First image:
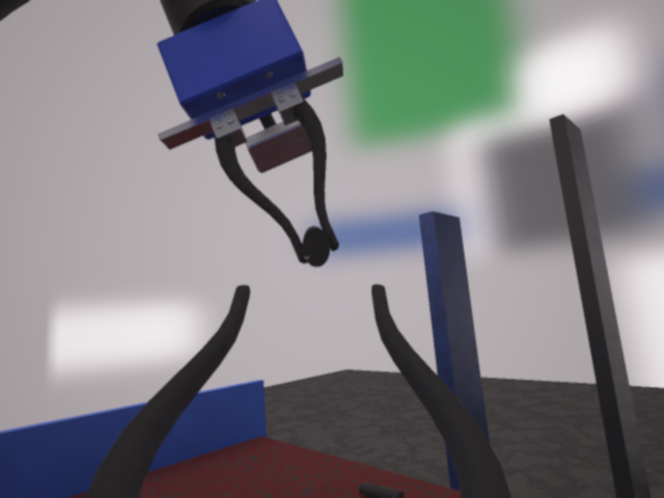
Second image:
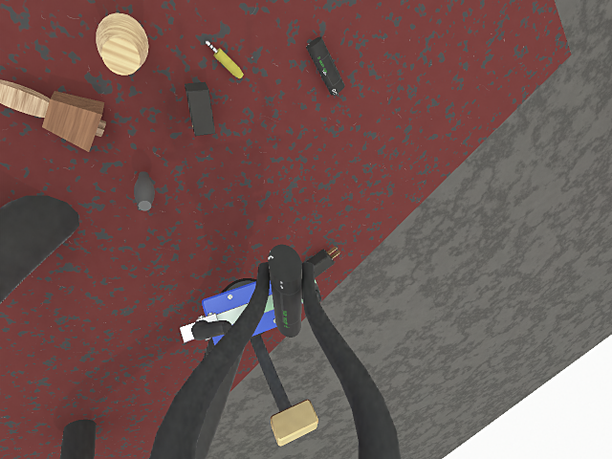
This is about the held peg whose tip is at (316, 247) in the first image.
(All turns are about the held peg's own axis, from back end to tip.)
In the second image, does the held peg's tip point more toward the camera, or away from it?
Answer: away
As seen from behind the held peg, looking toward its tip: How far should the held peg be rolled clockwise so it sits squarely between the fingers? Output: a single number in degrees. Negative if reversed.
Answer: 20
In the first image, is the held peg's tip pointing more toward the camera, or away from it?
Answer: toward
